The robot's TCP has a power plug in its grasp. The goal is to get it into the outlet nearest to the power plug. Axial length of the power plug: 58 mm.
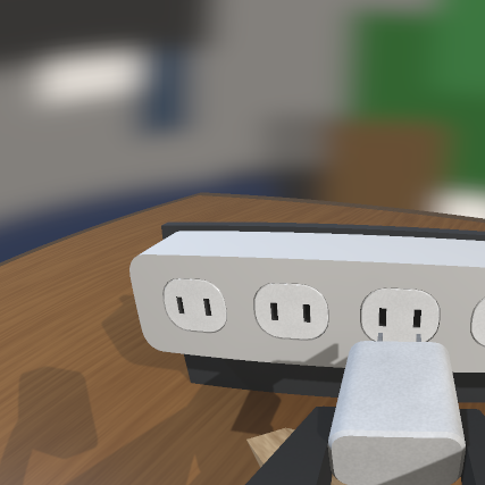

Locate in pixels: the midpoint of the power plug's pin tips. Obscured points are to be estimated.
(399, 341)

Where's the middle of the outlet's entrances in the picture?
(399, 318)

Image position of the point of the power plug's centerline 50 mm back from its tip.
(396, 441)

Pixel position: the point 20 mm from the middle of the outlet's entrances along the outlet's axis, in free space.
(399, 346)

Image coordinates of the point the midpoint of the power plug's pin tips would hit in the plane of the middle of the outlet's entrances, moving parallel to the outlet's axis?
(399, 321)

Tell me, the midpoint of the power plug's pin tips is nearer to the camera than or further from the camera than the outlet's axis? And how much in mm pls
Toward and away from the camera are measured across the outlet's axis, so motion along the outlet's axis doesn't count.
Further, 1.6 mm

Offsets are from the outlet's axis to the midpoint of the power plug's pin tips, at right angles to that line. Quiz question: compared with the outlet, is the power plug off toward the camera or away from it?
Away from it

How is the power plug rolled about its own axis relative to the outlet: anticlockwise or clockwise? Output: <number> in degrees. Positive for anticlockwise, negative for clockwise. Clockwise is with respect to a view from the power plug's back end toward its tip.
2

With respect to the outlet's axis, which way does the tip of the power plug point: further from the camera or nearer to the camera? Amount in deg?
Further, 2 deg
